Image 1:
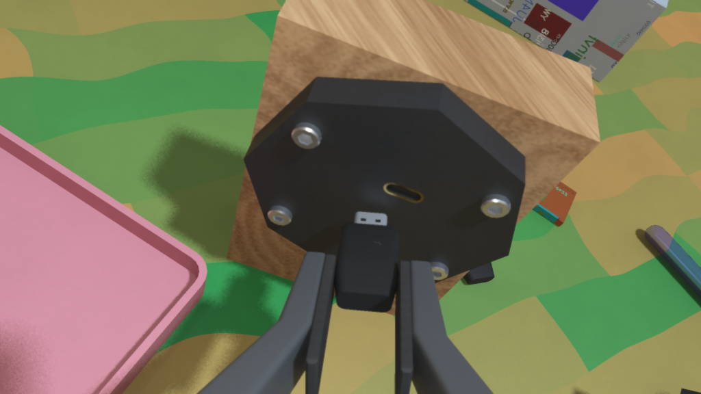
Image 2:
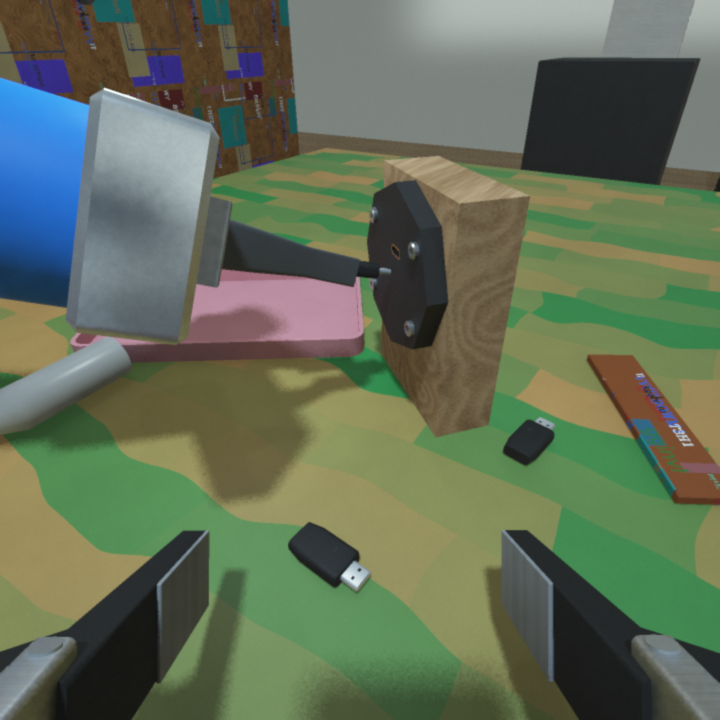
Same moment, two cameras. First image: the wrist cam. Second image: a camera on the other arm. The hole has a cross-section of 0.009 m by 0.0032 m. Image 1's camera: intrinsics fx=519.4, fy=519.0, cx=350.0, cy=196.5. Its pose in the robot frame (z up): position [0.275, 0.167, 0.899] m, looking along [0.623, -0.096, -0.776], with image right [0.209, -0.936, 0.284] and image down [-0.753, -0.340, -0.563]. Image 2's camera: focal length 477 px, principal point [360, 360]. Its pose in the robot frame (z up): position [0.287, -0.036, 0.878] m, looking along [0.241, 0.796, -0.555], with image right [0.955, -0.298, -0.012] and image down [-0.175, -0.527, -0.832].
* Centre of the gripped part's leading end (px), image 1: [371, 215]
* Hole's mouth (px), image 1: [403, 192]
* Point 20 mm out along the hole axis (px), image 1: [390, 260]
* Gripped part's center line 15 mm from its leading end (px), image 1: [367, 256]
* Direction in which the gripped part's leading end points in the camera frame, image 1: [0.08, -0.60, 0.80]
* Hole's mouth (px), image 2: [395, 251]
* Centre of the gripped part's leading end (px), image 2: [387, 271]
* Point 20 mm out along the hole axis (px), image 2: [350, 257]
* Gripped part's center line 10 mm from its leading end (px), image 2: [366, 269]
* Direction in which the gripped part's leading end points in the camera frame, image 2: [0.91, 0.02, 0.42]
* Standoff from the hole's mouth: 2.0 mm
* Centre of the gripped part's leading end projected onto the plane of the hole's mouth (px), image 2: [391, 271]
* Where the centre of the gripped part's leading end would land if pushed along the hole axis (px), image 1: [372, 209]

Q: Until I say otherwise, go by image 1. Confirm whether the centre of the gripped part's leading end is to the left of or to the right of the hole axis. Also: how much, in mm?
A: 6.7 mm left

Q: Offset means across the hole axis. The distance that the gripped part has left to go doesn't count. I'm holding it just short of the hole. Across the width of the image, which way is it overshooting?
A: To the left.

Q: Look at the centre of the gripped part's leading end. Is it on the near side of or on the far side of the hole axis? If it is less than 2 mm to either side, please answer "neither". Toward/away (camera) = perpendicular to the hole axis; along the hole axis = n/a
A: Far side

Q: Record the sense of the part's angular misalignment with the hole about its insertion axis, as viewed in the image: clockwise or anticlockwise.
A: anticlockwise

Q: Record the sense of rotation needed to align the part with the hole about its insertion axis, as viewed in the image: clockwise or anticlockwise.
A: clockwise

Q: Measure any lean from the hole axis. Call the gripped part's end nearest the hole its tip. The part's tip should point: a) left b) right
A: b

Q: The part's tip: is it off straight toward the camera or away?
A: Away, by 14°.
